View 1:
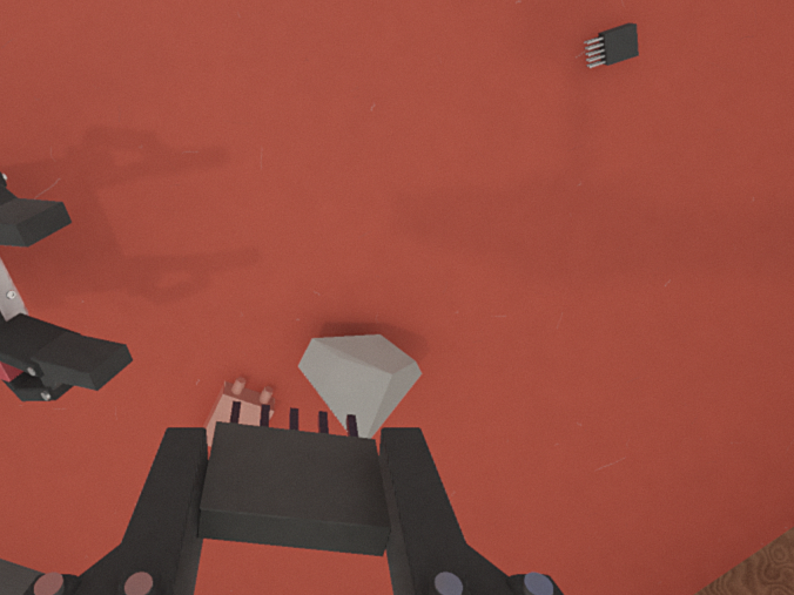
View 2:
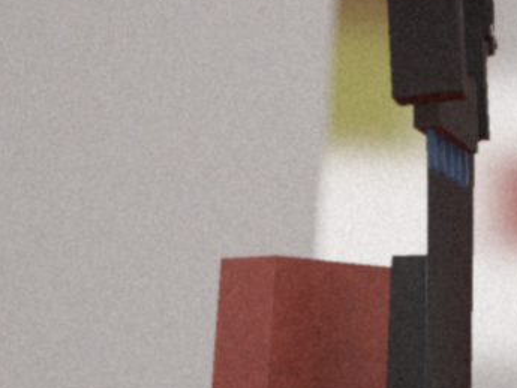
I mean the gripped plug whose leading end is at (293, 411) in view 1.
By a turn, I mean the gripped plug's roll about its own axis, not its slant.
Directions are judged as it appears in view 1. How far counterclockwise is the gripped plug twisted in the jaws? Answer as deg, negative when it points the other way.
-8
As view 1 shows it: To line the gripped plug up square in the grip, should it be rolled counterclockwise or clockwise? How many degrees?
Counterclockwise, 8 degrees
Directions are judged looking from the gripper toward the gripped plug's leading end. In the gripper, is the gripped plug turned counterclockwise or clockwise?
Clockwise
